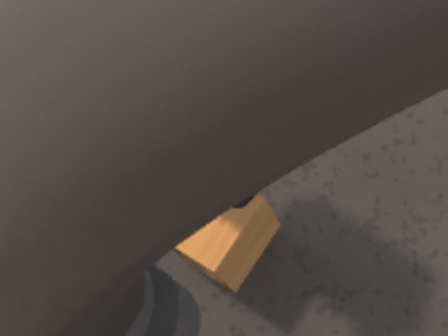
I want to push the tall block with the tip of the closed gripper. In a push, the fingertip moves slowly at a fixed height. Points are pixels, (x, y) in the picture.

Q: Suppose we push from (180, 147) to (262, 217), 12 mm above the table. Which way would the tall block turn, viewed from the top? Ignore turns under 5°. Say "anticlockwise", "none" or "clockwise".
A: clockwise
